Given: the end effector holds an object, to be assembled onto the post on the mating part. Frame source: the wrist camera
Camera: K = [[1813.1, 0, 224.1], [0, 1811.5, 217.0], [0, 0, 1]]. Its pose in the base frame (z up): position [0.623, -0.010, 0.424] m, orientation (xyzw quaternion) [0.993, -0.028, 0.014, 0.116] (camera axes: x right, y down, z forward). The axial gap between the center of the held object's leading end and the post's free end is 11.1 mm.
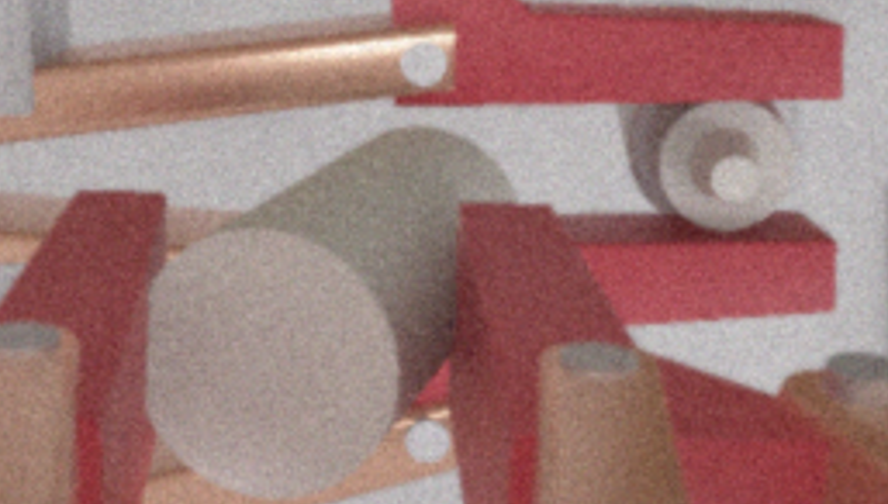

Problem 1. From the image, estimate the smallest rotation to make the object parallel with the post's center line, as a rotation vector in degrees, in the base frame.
[0, 9, 0]
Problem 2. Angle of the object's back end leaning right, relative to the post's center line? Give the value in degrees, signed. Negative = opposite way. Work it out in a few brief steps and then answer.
Leading end at (421, 227)
50 mm back along its center line: (263, 364)
If it were straight, that would be at (366, 364)
The difference has a component of 104.1 px left
At about 14.08 px/mm, that's 104.1 / 14.08 = 7.4 mm
Its back end leans asin(7.4 / 50) = 9° that way, so its leading end points right
Answer: -9
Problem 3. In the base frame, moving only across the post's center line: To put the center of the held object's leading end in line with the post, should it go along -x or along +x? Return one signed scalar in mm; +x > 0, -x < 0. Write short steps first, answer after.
Move right ≈ 30.1 mm, along [0.98, -0.04, 0.21]
Move toward the bottom of the picture ≈ -3.7 mm, along [-0.05, -1.00, 0.04]
x: 30.1 × 0.98 + -3.7 × -0.05 = 29.7 mm
Answer: 29.7
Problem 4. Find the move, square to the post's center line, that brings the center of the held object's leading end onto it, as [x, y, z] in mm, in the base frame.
[29.6, 2.4, 6.3]
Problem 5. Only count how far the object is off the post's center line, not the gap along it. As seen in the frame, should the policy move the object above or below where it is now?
Above
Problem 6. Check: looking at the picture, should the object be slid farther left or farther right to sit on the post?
Farther right
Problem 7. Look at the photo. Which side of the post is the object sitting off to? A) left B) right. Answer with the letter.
A
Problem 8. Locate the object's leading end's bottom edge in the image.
(419, 325)
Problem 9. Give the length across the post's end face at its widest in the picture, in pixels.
48 px
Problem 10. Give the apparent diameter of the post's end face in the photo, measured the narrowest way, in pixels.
45 px
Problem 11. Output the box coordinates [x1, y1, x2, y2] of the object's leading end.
[323, 126, 523, 325]
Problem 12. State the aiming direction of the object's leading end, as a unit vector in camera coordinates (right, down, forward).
[0.32, -0.19, 0.93]
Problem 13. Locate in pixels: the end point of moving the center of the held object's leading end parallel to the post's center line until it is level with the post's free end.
(429, 206)
